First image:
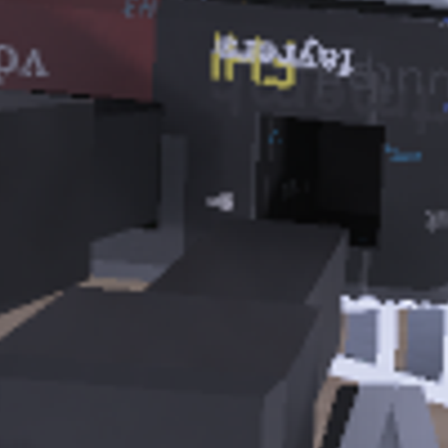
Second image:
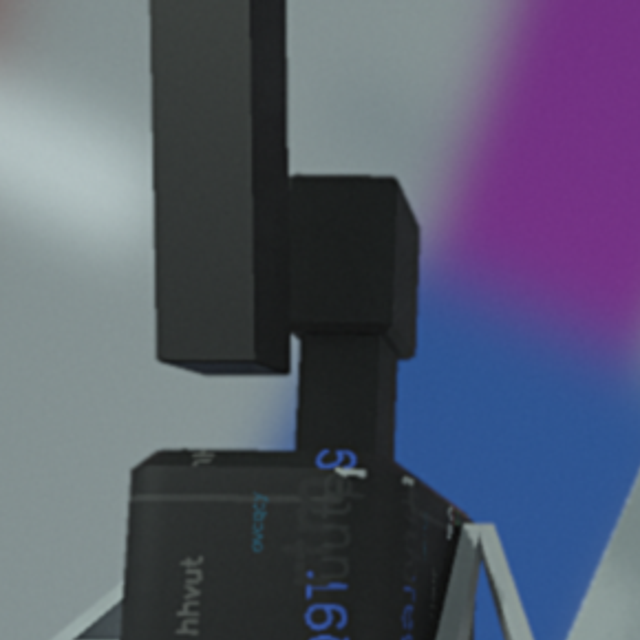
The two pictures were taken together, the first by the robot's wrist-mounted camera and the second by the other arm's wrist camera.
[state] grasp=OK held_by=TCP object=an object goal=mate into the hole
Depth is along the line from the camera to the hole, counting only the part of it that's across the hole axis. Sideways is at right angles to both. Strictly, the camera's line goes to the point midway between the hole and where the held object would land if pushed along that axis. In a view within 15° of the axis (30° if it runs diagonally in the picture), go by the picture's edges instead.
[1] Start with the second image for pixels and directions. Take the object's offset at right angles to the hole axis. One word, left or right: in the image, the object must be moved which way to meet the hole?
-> right

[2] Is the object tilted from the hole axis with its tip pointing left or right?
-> Right

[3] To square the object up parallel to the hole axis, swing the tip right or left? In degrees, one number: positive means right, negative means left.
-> -4

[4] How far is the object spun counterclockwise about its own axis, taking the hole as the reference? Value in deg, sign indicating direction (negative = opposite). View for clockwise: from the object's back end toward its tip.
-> -1

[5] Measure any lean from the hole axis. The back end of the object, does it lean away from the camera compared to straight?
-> No
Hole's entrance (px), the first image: (317, 182)
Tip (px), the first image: (283, 280)
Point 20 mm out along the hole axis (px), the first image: (262, 203)
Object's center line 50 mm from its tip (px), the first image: (191, 415)
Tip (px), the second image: (227, 369)
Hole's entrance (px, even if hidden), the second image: (290, 473)
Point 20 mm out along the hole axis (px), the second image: (299, 301)
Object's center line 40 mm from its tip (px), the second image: (221, 9)
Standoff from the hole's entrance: 11.8 mm
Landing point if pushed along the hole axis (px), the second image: (221, 472)
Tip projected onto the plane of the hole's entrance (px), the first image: (314, 262)
